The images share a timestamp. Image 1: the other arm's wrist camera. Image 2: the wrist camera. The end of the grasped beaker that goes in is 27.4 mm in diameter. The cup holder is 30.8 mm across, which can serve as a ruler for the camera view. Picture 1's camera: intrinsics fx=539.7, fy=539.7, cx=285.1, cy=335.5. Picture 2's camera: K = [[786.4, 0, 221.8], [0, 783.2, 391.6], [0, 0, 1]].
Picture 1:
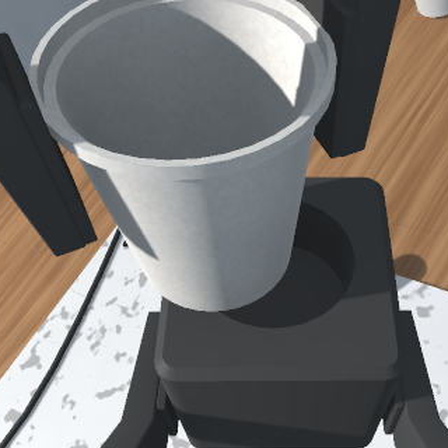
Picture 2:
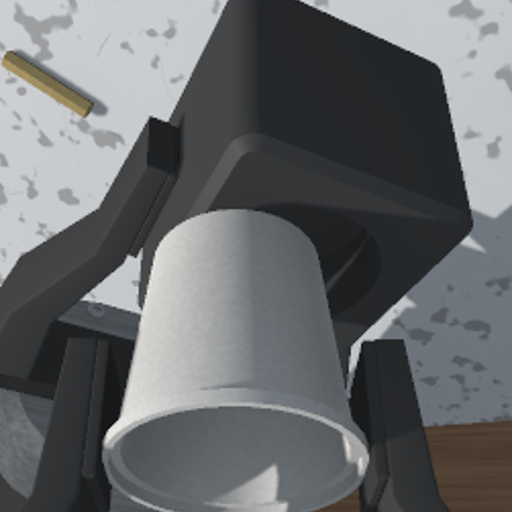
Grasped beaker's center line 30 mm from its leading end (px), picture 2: (235, 425)
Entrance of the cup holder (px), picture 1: (273, 258)
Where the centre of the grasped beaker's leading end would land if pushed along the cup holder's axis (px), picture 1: (218, 259)
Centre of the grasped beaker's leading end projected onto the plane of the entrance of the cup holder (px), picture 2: (236, 253)
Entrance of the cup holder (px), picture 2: (291, 270)
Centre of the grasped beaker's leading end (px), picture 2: (236, 268)
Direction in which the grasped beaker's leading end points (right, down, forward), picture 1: [-0.01, 0.49, 0.87]
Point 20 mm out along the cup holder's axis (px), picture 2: (295, 366)
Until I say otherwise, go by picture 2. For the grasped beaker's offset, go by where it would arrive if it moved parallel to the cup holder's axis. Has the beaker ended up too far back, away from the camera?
No
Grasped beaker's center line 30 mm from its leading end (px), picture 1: (193, 108)
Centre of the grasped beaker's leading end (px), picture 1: (216, 248)
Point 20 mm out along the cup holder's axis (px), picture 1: (272, 179)
